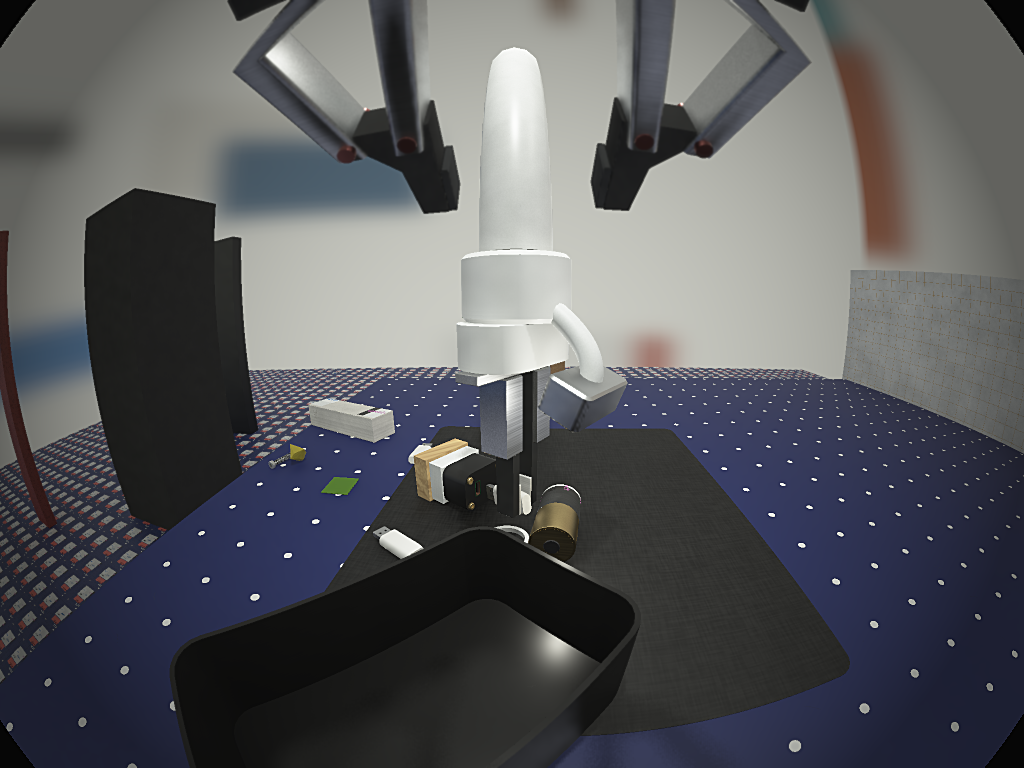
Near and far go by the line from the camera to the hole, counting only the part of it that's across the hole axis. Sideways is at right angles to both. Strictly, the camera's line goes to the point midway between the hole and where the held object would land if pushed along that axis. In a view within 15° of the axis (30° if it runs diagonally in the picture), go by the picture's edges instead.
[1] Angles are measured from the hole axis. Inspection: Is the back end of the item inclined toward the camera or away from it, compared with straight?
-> The back end is inclined 13° toward the camera.
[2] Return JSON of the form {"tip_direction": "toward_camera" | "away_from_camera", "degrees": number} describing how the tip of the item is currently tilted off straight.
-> {"tip_direction": "away_from_camera", "degrees": 13}
